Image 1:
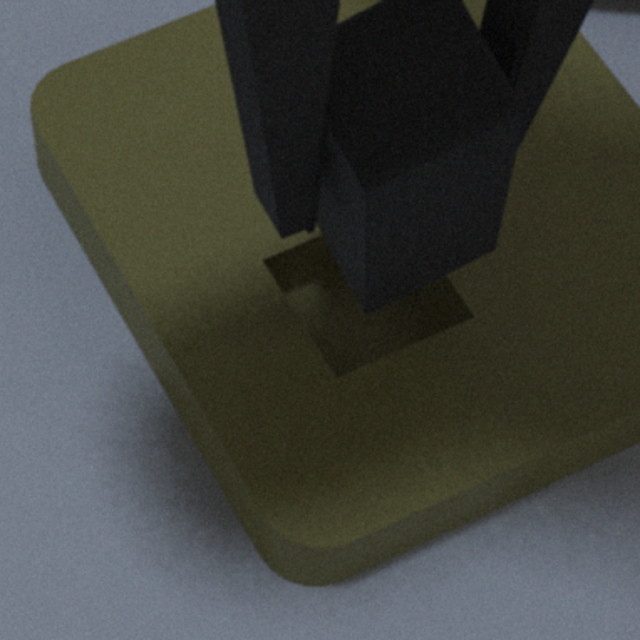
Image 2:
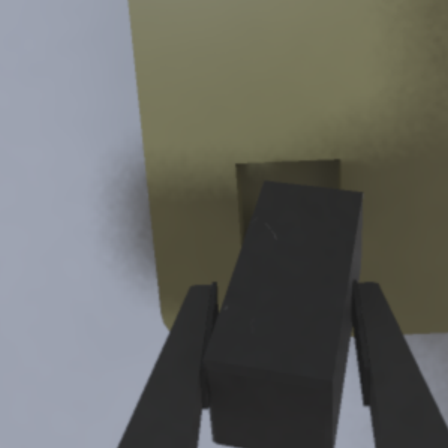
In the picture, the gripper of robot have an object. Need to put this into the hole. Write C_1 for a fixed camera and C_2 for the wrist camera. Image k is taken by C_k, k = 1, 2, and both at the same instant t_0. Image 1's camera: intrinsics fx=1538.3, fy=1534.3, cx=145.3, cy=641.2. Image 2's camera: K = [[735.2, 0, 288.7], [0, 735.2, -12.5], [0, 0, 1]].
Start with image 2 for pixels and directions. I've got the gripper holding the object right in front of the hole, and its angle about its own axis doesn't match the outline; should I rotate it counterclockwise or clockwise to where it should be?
Rotate it 2° counterclockwise.
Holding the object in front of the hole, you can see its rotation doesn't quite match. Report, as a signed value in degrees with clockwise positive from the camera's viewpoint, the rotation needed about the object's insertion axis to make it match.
-2 degrees
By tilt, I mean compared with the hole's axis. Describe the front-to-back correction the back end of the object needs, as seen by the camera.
Leaning toward the camera
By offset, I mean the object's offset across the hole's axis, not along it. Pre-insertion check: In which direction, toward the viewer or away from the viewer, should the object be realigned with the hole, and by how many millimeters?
Away from the viewer, 3 mm
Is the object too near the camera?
Yes
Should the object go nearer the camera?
No
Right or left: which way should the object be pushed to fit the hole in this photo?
It should be pushed to the left.
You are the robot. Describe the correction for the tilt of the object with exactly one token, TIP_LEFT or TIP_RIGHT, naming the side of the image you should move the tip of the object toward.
TIP_LEFT
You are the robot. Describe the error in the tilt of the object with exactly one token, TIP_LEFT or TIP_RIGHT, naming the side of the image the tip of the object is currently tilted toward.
TIP_RIGHT
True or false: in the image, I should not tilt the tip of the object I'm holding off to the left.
False
